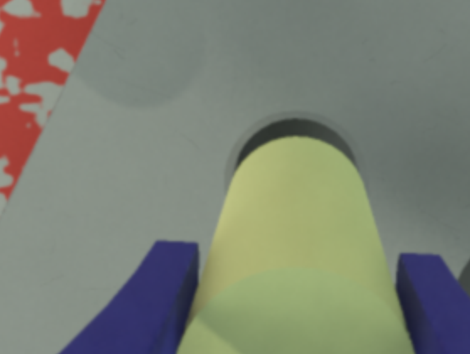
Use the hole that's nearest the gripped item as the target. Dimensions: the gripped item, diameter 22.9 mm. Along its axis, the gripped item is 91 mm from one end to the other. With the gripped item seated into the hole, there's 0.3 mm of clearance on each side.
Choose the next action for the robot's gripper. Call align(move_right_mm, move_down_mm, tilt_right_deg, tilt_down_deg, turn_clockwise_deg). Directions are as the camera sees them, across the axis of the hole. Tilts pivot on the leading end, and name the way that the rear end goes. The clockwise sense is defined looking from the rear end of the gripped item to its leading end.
align(-0.1, 0.3, 0, 0, 0)
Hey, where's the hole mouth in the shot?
(296, 183)
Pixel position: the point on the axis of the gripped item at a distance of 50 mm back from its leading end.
(297, 279)
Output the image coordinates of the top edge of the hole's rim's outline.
(295, 119)
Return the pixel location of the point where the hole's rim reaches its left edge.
(232, 184)
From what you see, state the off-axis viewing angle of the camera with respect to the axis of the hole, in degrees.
9 degrees
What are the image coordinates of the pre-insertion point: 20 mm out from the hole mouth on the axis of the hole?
(296, 202)
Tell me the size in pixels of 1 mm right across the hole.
5.4
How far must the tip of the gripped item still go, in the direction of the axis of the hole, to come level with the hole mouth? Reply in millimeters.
Unclear from nearly end-on: roughly 21 to 45 mm. A side view would settle it.
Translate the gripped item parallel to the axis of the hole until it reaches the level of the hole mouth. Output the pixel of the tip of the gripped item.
(297, 181)
